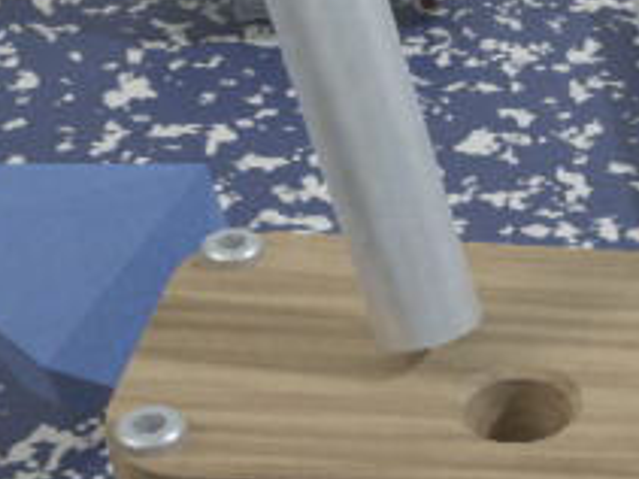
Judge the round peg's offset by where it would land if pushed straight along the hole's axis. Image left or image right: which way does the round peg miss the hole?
Image left
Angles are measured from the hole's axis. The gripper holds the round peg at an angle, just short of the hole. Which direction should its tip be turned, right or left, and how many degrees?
Left, 12 degrees
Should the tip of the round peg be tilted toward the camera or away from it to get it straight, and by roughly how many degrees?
Away from the camera, 13°
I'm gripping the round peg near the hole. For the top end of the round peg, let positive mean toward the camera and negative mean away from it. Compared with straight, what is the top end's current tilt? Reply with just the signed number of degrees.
-13
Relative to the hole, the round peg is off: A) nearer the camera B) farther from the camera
B
